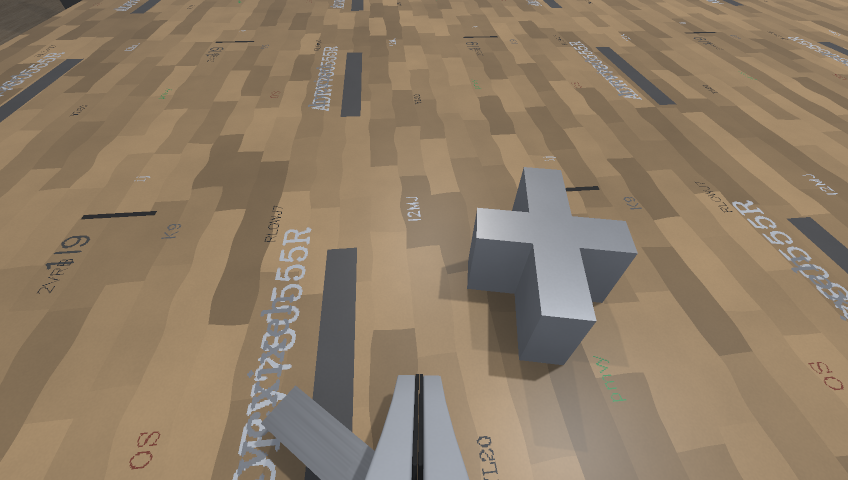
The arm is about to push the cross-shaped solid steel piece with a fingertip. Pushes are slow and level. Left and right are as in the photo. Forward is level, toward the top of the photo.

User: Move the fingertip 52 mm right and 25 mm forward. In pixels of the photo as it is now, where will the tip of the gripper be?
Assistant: (549, 320)

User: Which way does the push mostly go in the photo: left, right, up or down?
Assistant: right

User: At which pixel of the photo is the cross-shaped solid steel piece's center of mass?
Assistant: (541, 256)

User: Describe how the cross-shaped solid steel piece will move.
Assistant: It slides, and turns counterclockwise by about 25° (seen from above).
